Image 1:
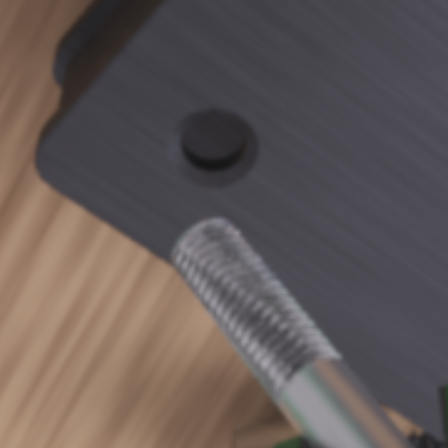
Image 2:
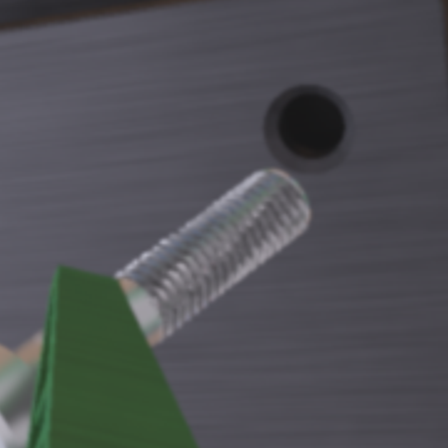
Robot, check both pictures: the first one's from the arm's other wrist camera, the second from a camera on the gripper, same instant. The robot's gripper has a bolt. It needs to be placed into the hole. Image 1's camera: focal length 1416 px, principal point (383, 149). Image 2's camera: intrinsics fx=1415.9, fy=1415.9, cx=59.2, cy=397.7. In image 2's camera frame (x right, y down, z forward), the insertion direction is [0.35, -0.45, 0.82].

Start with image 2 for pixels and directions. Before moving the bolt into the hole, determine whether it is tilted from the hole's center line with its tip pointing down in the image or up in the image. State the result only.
up
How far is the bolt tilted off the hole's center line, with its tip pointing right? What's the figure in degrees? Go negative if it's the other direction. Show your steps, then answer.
Tip at (281, 200)
30 mm back along its center line: (83, 349)
If it were straight, that would be at (208, 314)
The difference has a component of 137.0 px left
At about 10.55 px/mm, that's 137.0 / 10.55 = 13.0 mm
Its back end leans asin(13.0 / 30) = 26° that way, so its tip points right
So: 26
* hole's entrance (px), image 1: (213, 148)
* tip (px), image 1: (202, 245)
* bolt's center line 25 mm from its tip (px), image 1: (324, 400)
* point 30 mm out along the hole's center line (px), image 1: (218, 281)
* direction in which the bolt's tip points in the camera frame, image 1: [-0.56, -0.57, 0.61]
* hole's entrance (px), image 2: (308, 130)
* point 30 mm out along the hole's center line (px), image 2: (250, 215)
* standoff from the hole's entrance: 25.3 mm
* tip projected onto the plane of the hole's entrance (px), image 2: (327, 130)
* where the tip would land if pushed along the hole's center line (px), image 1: (200, 137)
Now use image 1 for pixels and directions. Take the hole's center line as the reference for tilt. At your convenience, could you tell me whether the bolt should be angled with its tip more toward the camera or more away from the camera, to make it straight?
Away
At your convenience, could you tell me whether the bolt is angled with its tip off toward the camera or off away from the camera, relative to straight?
Toward
